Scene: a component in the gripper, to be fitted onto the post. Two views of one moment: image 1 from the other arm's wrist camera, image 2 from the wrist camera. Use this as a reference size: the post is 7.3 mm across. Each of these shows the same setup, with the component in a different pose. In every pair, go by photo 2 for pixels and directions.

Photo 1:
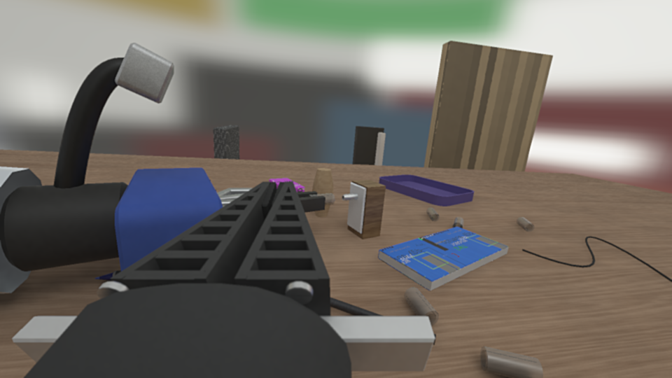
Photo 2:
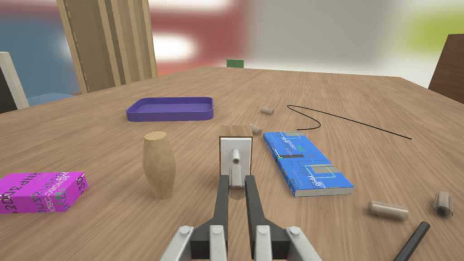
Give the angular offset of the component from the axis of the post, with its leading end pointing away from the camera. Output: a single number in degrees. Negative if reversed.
0
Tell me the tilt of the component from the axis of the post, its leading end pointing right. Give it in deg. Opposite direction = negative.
0
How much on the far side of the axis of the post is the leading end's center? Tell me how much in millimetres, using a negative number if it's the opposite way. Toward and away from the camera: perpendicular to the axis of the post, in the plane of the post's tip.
0.0
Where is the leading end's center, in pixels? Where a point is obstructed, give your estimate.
(236, 170)
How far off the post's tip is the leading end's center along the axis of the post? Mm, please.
13.3 mm

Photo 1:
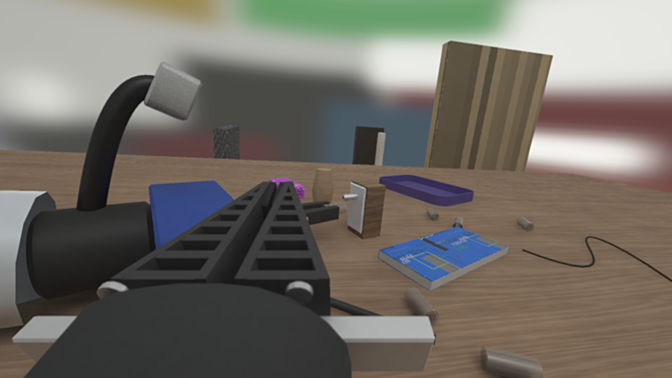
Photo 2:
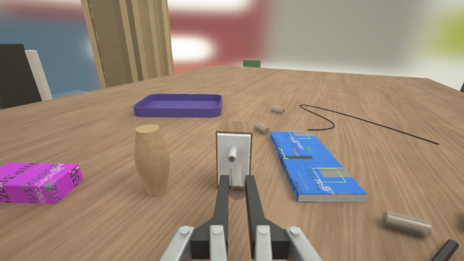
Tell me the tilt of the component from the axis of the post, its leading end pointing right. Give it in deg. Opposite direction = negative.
-5
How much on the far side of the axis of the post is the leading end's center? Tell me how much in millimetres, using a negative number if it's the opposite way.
+9.2
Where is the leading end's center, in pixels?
(236, 170)
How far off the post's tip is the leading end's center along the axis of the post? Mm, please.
0.6 mm

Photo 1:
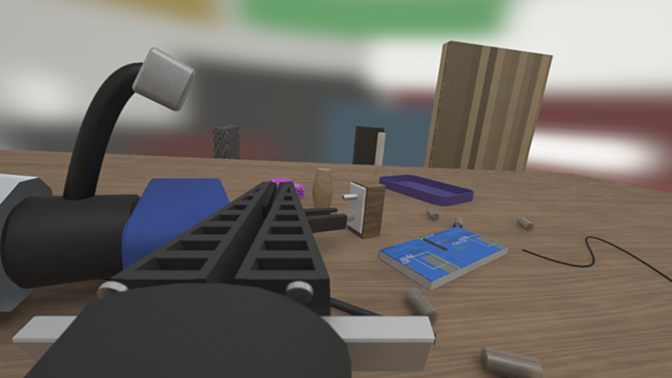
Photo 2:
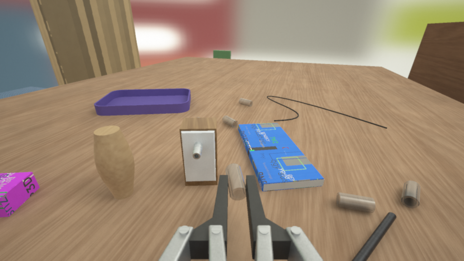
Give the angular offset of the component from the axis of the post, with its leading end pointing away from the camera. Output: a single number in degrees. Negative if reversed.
-3
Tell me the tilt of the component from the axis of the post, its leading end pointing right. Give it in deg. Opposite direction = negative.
-5
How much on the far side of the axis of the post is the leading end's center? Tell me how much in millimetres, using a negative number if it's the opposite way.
+7.0
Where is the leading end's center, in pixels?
(233, 169)
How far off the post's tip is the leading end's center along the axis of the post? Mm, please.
6.3 mm

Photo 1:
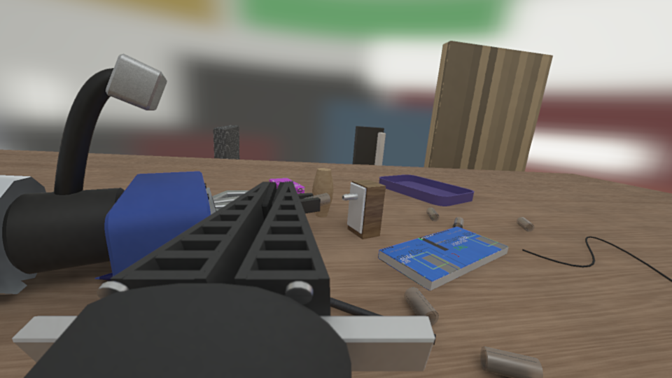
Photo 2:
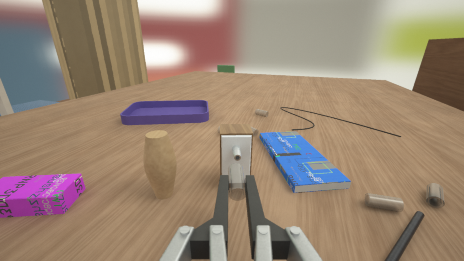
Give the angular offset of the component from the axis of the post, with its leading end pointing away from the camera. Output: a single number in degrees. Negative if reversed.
-8
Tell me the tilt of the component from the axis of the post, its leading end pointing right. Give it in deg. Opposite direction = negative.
+1
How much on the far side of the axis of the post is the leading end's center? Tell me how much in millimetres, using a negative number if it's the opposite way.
-0.4
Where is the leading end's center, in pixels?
(235, 168)
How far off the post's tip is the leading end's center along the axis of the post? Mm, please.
16.7 mm
